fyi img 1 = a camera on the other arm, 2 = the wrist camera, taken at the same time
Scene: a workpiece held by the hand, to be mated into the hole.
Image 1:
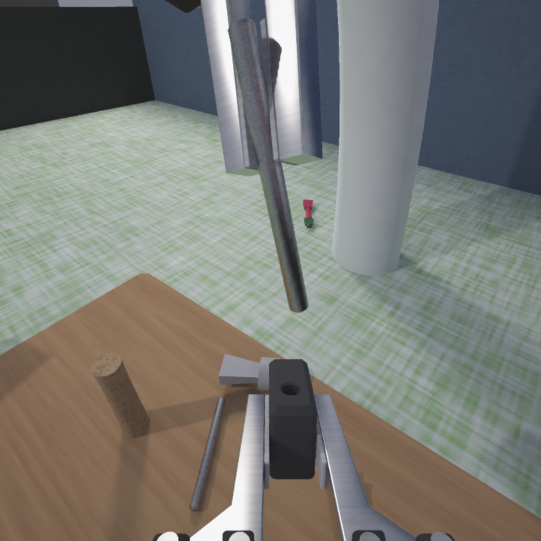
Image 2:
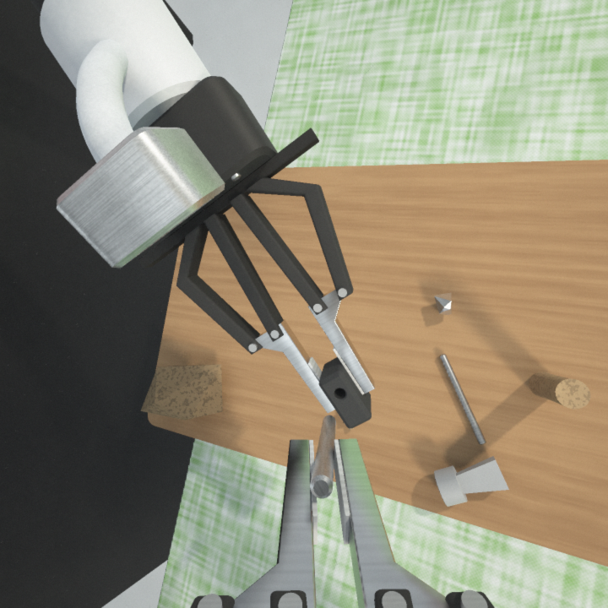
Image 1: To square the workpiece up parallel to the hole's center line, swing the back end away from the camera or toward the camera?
away
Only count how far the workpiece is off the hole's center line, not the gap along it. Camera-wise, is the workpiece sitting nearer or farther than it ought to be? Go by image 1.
nearer
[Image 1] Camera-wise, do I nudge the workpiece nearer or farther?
farther
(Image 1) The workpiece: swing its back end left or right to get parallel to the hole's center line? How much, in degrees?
right, 10.9 degrees
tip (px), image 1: (299, 309)
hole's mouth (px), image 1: (291, 388)
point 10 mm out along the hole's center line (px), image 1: (291, 361)
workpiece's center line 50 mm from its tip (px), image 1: (263, 133)
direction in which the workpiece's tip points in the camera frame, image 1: [0.21, 0.87, 0.45]
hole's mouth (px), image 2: (339, 394)
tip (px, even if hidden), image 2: (329, 421)
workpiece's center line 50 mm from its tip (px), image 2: (324, 459)
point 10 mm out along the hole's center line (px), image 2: (338, 403)
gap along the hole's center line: 29 mm
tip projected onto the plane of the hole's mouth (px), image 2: (334, 392)
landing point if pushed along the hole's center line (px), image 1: (297, 392)
